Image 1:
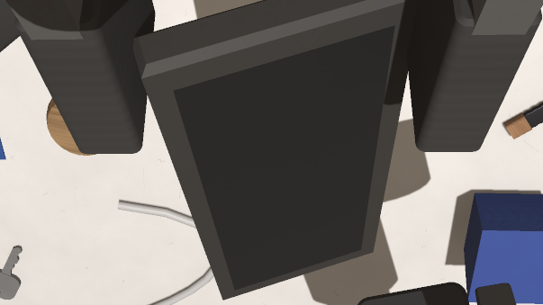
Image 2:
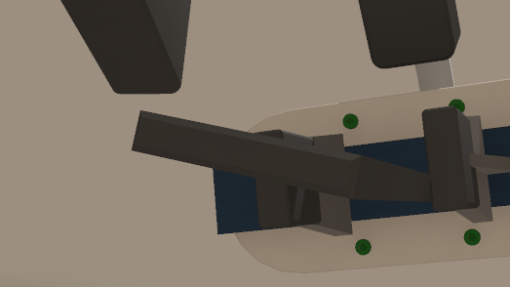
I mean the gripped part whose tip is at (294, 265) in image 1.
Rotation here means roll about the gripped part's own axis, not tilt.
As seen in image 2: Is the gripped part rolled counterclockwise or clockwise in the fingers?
Clockwise
